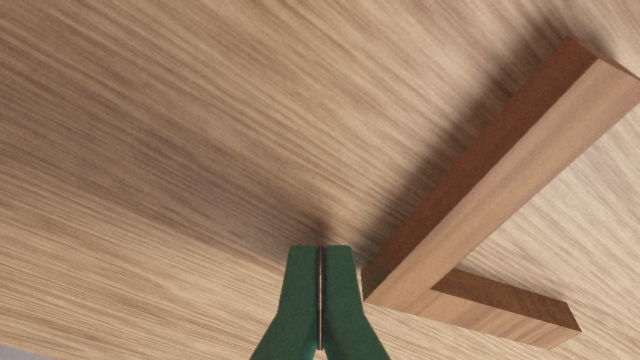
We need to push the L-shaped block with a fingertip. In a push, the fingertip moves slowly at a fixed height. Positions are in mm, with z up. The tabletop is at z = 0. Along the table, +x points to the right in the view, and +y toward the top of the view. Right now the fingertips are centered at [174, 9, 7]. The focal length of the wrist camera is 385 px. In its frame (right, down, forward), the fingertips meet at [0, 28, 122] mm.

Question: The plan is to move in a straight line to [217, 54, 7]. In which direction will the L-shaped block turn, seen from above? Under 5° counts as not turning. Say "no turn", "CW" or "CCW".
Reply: CW
